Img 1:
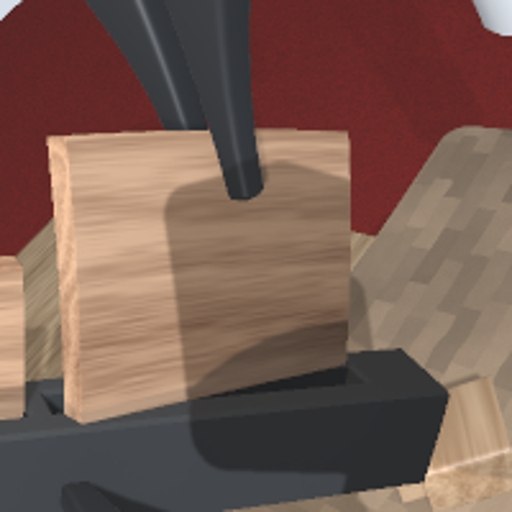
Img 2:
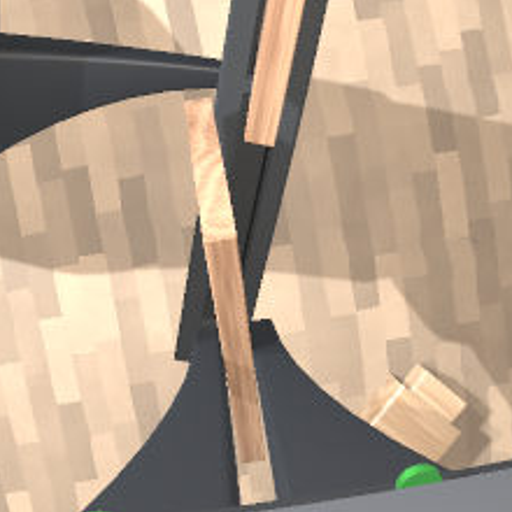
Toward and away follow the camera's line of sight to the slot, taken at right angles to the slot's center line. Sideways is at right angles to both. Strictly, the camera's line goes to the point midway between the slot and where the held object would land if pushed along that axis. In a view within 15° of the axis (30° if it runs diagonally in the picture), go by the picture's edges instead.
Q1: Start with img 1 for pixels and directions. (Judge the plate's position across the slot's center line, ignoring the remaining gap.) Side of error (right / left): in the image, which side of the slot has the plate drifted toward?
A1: Right
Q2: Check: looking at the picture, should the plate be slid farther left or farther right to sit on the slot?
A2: Farther left
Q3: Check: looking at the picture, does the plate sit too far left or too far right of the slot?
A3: Too far right
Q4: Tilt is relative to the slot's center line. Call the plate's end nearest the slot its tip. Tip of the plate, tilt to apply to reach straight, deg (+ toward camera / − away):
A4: -11°
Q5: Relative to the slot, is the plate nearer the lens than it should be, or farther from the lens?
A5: Nearer
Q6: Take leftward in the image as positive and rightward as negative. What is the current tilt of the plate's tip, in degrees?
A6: -6°
